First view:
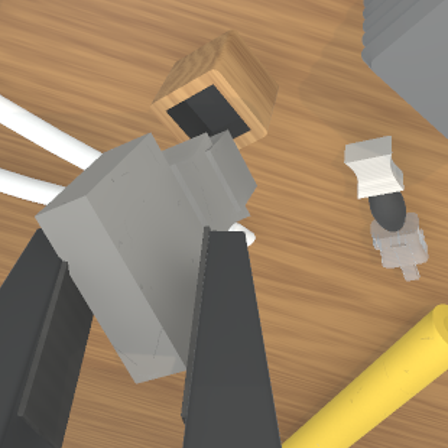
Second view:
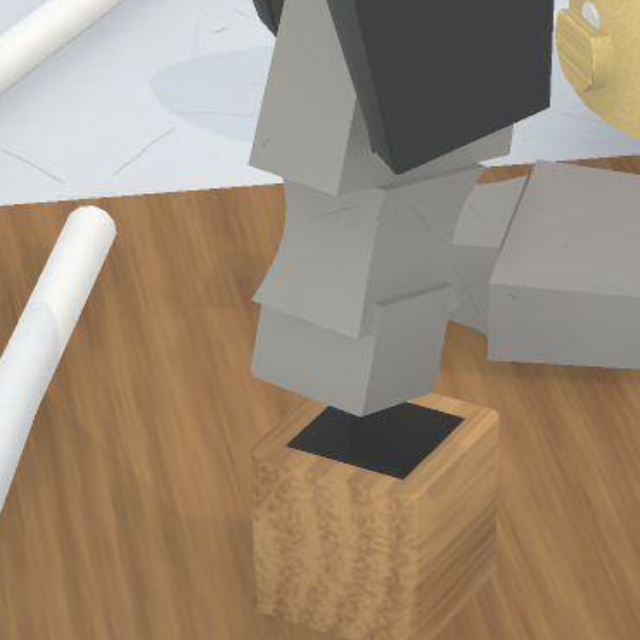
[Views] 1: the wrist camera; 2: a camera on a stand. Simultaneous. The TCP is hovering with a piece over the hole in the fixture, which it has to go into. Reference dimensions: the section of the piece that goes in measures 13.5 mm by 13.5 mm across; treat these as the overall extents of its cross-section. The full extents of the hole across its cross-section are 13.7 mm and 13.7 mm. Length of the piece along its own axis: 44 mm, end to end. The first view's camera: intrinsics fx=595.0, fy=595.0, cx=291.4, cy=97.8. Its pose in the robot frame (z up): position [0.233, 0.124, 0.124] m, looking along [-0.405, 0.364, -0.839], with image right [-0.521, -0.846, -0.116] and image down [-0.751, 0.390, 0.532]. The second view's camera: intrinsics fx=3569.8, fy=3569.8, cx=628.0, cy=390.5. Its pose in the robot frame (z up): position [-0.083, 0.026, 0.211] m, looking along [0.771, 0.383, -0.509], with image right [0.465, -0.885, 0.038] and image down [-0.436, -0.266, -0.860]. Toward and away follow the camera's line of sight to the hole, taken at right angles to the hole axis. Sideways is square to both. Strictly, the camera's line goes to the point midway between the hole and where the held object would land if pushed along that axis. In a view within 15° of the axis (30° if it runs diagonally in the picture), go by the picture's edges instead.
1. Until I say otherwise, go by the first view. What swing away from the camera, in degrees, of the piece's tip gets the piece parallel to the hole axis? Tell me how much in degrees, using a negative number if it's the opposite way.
-11

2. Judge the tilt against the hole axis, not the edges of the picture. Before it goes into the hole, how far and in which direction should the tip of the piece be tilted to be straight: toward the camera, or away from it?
11° toward the camera

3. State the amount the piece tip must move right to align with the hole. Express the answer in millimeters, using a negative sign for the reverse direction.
-5.3

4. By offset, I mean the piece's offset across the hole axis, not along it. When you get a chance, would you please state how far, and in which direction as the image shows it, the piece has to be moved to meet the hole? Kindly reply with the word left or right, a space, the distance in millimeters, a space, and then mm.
left 5.3 mm

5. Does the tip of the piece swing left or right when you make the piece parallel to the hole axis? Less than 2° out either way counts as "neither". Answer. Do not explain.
Left

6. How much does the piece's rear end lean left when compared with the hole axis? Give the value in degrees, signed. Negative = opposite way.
11

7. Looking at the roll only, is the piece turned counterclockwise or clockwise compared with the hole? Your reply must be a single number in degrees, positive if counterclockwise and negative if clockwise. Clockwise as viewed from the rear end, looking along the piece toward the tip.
-5

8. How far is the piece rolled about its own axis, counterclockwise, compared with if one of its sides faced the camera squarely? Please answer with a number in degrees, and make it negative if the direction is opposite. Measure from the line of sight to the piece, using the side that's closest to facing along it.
-26

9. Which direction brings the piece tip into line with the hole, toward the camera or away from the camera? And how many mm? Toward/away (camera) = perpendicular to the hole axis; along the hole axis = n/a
Toward, 4.0 mm

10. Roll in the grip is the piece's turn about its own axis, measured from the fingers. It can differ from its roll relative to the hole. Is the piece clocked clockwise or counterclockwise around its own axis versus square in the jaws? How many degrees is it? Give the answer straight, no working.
Counterclockwise, 27°
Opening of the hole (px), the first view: [208, 120]
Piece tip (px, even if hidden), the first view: [216, 167]
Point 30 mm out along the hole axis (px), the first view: [168, 215]
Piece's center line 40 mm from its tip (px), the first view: [126, 276]
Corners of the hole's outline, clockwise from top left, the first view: [165, 110], [213, 83], [251, 130], [203, 154]
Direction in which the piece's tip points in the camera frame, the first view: [0.22, -0.30, 0.93]
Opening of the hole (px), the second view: [376, 432]
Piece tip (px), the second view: [342, 385]
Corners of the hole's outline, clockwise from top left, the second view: [284, 446], [349, 386], [465, 418], [403, 480]
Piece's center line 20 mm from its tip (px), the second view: [376, 195]
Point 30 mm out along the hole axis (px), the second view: [376, 171]
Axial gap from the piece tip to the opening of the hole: 8.9 mm
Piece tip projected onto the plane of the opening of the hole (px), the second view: [342, 461]
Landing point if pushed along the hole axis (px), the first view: [225, 142]

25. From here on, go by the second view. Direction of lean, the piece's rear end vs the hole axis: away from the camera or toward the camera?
Away

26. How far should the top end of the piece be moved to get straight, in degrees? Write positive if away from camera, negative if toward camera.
-12°

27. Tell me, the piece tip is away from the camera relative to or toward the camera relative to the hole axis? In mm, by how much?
Toward, 5.7 mm

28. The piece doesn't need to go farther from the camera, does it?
Yes, it does.
